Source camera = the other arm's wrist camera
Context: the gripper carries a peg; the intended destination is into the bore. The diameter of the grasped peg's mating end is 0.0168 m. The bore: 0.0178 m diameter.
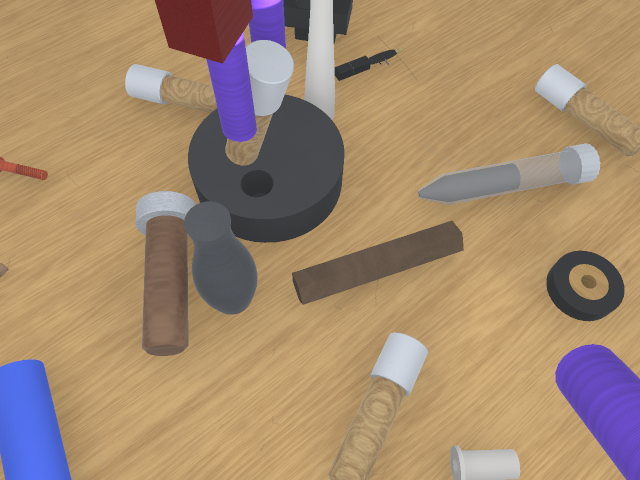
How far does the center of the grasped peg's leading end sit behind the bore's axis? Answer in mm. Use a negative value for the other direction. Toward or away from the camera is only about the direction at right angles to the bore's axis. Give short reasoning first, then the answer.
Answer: Leading end at (241, 152), bore at (257, 183)
Gap along the axis ≈ 20.1 mm
Pushed straight in, it lands at (245, 175)
Its miss has a component of 9.8 px away from the viewer
Scale that way ≈ 1.52 px/mm
Offset = 9.8 / 1.52 = 6.4 mm
=> 6.4
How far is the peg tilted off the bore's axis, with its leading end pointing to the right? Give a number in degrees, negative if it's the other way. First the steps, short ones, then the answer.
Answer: Leading end at (241, 152)
50 mm back along its center line: (258, 95)
If it were straight, that would be at (228, 81)
The difference has a component of 27.0 px to the right
At about 2.34 px/mm, that's 27.0 / 2.34 = 11.5 mm
Its back end leans asin(11.5 / 50) = 13° that way, so its leading end points to the left
=> -13
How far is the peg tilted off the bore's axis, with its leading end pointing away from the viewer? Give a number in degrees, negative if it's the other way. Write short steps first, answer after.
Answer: Leading end at (241, 152)
50 mm back along its center line: (258, 95)
If it were straight, that would be at (228, 81)
The difference has a component of 14.9 px toward the viewer
At about 1.75 px/mm, that's 14.9 / 1.75 = 8.5 mm
Its back end leans asin(8.5 / 50) = 10° that way, so its leading end points away from the viewer
=> 10
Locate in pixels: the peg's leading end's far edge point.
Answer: (240, 141)
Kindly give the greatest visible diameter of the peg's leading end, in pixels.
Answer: 25
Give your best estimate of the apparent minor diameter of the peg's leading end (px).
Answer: 21
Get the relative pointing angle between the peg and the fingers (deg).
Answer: 17
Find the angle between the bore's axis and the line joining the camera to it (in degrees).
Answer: 34
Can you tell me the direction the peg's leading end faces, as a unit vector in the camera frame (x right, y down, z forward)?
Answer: [-0.28, 0.34, 0.90]
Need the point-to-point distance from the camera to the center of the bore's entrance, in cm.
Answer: 29.5 cm
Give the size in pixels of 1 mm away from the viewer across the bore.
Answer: 1.5
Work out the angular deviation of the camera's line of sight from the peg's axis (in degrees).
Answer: 30
